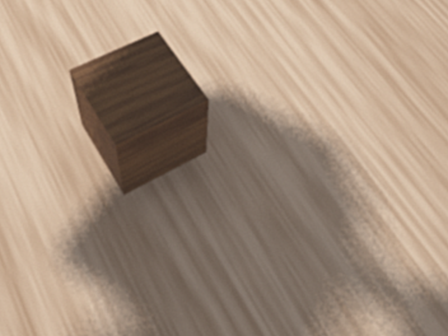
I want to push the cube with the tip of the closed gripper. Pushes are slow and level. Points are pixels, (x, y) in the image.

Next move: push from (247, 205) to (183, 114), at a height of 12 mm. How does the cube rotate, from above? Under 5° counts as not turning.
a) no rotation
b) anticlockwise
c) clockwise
b
